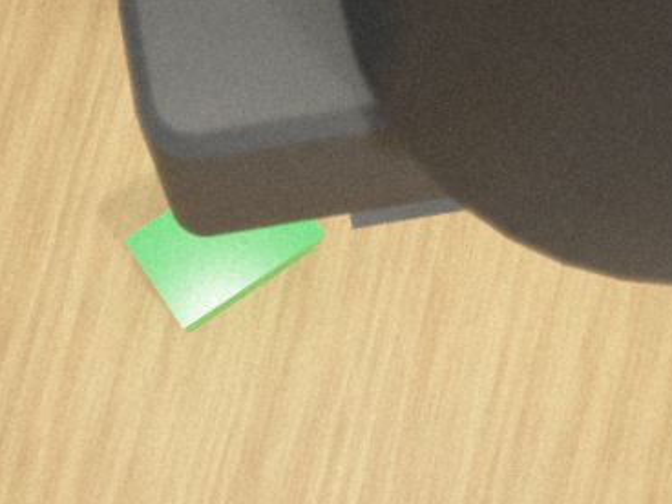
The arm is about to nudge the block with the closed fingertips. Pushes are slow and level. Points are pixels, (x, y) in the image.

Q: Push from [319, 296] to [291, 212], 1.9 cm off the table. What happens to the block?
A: It slides, and turns counterclockwise by about 35° (seen from above).
